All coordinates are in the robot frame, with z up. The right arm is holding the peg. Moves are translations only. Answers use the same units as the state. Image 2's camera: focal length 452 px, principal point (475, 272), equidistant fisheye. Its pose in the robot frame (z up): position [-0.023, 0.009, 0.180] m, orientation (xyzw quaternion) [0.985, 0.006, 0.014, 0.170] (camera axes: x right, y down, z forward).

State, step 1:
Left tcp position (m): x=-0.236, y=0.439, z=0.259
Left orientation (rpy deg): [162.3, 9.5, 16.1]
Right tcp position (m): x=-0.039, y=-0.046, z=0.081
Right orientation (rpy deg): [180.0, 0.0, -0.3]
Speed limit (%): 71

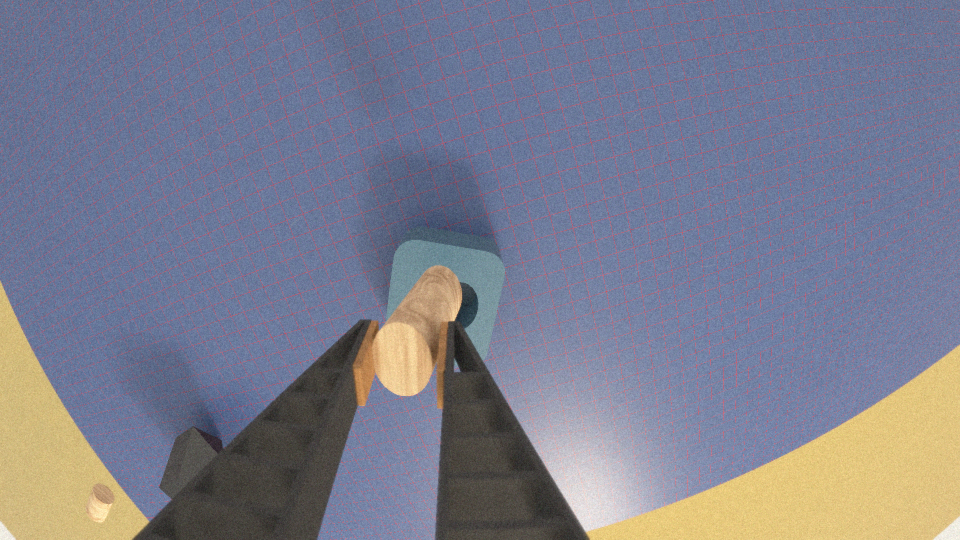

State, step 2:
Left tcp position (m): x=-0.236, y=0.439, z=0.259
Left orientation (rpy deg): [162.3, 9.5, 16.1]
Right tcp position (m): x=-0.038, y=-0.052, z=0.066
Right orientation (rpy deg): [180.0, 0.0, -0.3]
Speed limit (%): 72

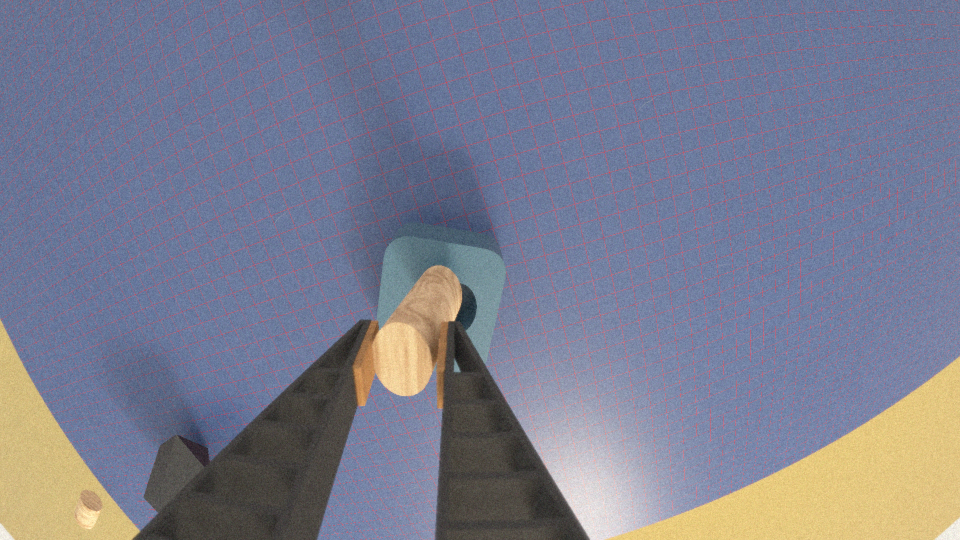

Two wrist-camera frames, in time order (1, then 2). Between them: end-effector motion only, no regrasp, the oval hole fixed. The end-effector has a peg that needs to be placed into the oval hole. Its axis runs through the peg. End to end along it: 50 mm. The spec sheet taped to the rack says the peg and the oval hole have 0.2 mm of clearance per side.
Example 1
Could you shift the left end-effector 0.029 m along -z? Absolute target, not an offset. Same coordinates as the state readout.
x=-0.236, y=0.439, z=0.230
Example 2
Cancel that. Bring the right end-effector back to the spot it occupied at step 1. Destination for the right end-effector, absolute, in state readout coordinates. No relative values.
x=-0.039, y=-0.046, z=0.081
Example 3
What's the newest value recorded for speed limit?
72%
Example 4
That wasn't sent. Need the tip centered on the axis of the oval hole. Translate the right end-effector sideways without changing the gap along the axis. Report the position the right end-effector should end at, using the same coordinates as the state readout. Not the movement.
x=-0.033, y=-0.061, z=0.066
